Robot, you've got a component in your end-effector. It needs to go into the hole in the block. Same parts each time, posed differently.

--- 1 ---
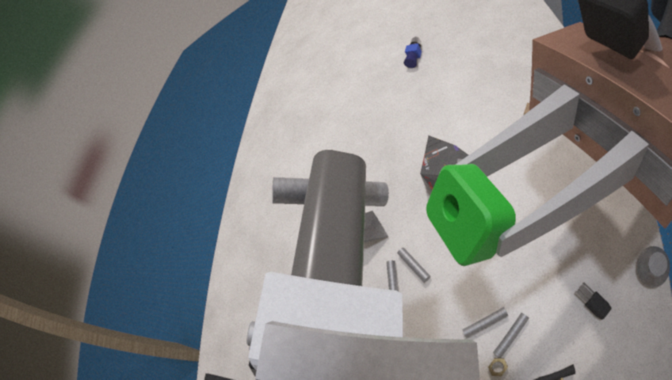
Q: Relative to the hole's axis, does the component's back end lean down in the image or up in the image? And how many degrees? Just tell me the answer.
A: 7 degrees up
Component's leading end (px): [383, 194]
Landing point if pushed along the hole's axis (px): [440, 188]
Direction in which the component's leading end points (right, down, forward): [0.97, 0.04, 0.24]

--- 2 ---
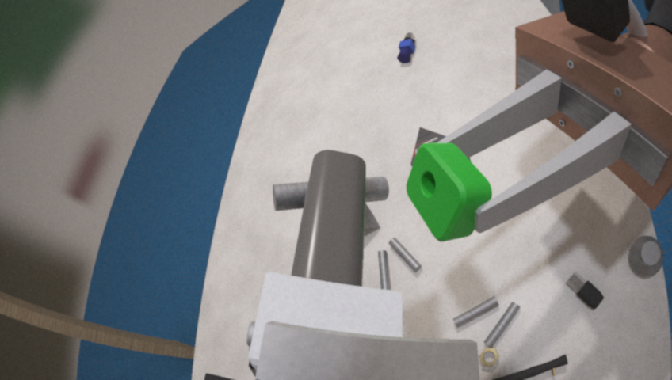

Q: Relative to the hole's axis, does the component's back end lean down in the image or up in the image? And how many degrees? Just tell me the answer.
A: 0 degrees
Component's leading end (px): [383, 188]
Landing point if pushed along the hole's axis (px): [427, 184]
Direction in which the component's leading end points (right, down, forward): [0.95, -0.08, 0.30]

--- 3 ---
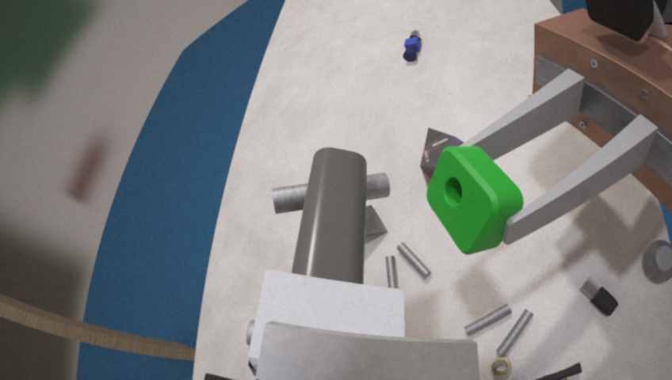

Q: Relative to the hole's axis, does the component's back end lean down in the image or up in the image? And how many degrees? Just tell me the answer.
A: 3 degrees down
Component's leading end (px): [385, 184]
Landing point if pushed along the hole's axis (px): [434, 180]
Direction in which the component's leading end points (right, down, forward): [0.98, -0.14, 0.14]

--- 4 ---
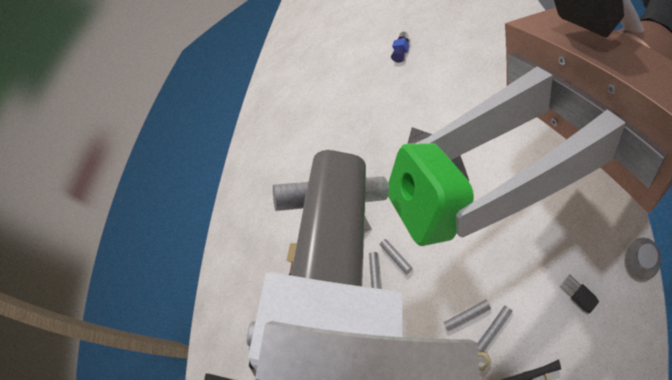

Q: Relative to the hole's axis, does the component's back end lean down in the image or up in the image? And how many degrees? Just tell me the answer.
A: 0 degrees
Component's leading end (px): [383, 188]
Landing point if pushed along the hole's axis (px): [407, 186]
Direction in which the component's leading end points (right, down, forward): [0.95, -0.08, 0.30]

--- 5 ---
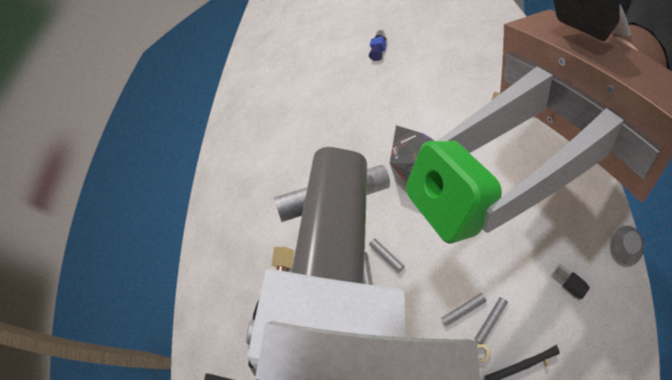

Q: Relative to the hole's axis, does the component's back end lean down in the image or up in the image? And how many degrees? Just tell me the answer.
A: 10 degrees down
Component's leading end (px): [384, 176]
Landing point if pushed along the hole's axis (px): [422, 172]
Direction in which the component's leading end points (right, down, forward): [0.94, -0.29, 0.20]

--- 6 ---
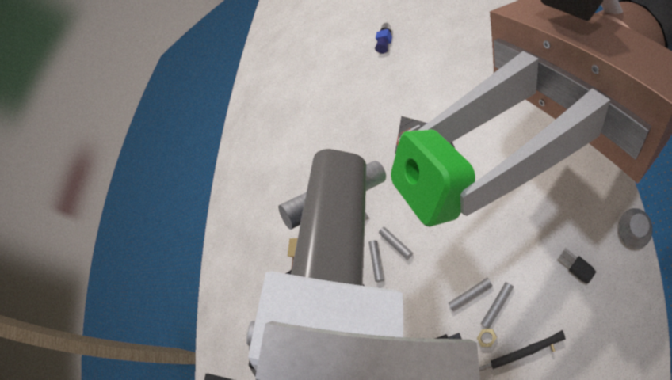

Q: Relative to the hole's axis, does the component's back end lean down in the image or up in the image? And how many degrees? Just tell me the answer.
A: 15 degrees down
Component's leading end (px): [378, 171]
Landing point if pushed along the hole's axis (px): [412, 166]
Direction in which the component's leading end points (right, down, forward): [0.81, -0.39, 0.44]

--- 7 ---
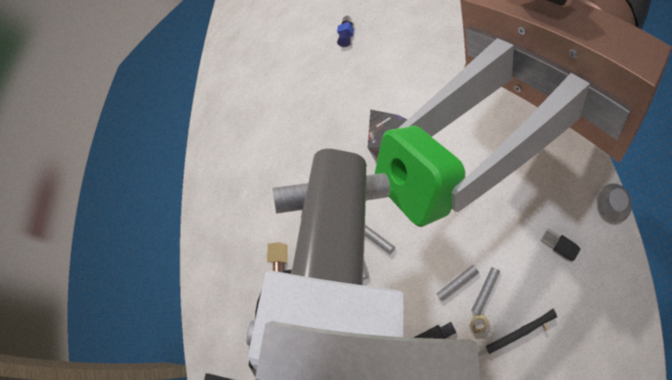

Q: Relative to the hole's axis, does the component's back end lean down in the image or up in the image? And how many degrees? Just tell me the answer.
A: 8 degrees up
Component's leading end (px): [385, 185]
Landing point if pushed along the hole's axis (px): [405, 179]
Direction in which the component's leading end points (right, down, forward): [0.97, -0.13, 0.21]

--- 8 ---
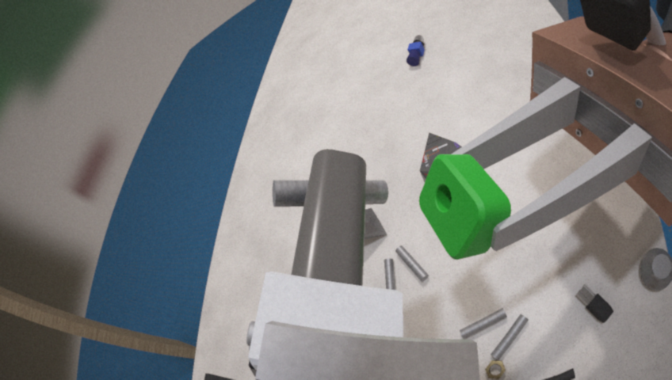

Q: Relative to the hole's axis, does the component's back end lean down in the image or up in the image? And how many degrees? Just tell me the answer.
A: 3 degrees up
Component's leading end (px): [382, 192]
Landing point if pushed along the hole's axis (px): [429, 188]
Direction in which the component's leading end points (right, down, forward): [0.95, -0.01, 0.32]
